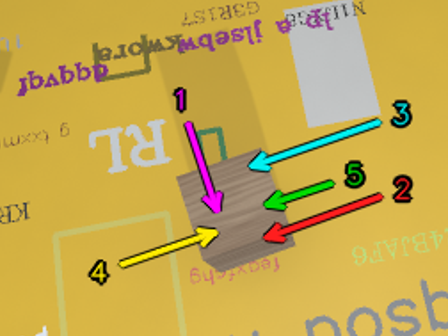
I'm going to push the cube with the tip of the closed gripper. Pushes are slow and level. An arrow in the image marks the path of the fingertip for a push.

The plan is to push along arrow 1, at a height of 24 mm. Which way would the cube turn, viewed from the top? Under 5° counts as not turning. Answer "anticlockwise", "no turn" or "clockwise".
anticlockwise
